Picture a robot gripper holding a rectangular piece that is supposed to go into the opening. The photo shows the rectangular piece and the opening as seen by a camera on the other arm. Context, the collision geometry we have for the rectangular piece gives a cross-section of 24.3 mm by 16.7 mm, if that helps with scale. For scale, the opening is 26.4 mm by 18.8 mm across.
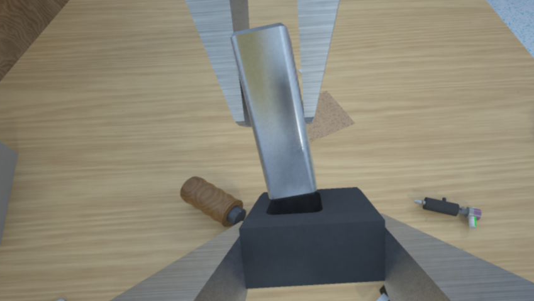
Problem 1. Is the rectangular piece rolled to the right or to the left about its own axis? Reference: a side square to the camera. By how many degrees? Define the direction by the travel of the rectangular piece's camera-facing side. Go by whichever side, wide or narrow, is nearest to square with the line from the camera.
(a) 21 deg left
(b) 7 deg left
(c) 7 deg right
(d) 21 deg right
b
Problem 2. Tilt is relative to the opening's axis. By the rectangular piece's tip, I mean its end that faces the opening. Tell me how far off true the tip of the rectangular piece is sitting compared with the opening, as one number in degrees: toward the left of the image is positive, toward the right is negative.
-8°
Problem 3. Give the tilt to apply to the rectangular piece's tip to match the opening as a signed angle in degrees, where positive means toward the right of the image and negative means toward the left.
-8°
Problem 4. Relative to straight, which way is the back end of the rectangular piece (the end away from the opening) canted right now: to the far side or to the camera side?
Camera side
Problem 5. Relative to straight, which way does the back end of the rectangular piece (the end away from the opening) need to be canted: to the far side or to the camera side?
Far side
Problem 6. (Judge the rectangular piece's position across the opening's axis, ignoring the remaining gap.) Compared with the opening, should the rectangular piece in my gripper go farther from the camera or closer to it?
It should go closer to the camera.
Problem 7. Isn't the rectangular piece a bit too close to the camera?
No
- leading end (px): (295,187)
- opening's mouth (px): (295,201)
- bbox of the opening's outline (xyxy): [264, 191, 323, 215]
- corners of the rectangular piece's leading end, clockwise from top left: (279,182), (313,176), (314,194), (272,201)
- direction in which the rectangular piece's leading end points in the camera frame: [0.18, 0.94, 0.29]
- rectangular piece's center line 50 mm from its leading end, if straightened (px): (285,43)
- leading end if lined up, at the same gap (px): (294,190)
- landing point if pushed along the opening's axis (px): (295,198)
